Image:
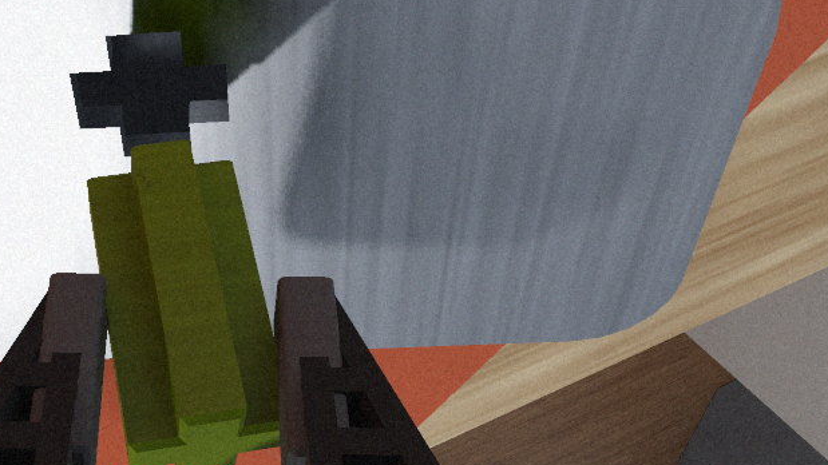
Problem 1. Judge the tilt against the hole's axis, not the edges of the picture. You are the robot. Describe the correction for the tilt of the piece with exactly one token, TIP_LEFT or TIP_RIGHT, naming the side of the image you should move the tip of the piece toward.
TIP_RIGHT

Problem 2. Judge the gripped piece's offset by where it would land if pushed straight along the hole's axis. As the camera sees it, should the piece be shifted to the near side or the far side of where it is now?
the near side

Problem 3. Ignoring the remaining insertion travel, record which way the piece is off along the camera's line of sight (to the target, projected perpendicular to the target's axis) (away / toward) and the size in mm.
Away, 1.4 mm

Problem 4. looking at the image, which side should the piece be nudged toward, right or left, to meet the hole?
left

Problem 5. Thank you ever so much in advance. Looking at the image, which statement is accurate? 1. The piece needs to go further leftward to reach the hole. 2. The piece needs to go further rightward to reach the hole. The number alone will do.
1

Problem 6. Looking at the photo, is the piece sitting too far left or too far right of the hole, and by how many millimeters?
Too far right, 1.4 mm

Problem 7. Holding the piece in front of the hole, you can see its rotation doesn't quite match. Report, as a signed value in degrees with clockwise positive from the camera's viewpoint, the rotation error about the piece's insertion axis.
+5 degrees

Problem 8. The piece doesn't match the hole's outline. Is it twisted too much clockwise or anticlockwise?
clockwise

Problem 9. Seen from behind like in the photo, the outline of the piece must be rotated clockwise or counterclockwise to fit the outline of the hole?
counterclockwise

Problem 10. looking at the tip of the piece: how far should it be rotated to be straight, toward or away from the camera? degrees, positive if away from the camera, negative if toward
+14°

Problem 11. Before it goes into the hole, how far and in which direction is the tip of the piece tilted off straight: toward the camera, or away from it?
14° toward the camera
